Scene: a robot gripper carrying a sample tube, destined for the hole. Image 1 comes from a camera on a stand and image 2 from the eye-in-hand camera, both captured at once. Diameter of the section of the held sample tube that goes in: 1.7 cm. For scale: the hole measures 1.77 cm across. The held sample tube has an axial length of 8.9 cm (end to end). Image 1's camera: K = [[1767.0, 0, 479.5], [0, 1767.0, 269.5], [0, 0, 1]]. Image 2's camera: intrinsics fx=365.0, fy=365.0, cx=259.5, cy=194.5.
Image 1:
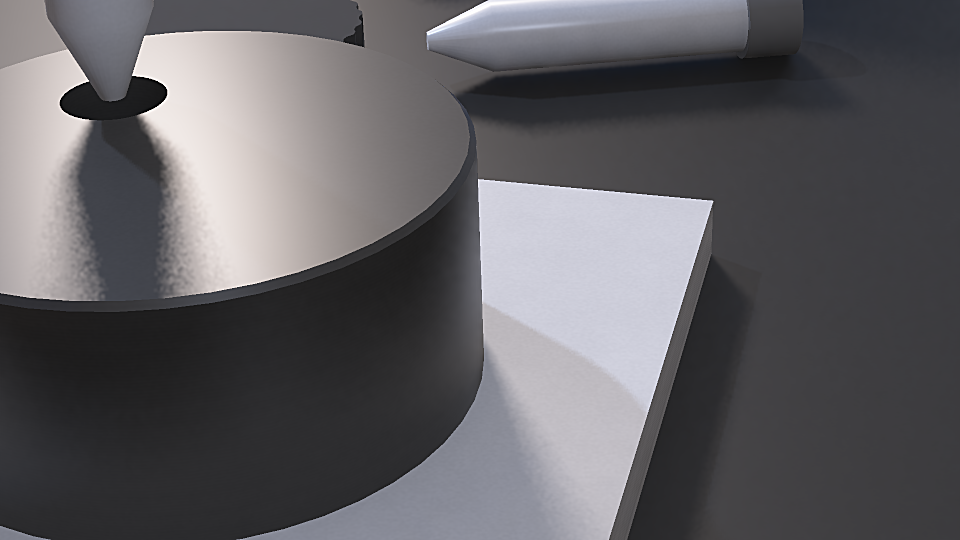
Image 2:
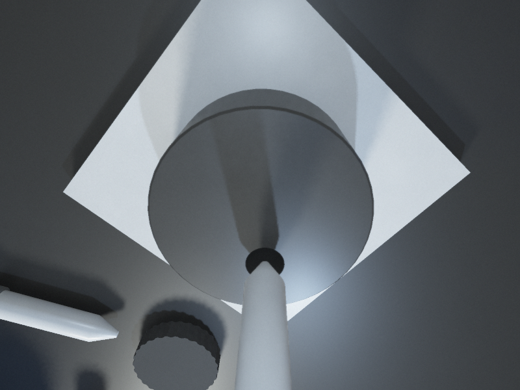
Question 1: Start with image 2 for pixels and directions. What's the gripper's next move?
It's lined up and straight, so slide it straight in.
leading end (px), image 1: (113, 95)
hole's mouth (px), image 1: (113, 97)
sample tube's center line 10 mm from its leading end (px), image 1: (104, 39)
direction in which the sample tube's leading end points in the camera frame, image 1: [0.03, 0.86, 0.50]
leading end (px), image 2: (264, 265)
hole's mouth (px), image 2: (264, 264)
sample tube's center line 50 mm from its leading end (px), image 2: (263, 356)
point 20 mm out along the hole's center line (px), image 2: (264, 293)
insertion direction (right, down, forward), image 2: [0.02, -0.42, 0.91]
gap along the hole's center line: 0.2 mm
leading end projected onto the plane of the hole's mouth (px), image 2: (264, 264)
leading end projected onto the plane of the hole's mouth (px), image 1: (113, 96)
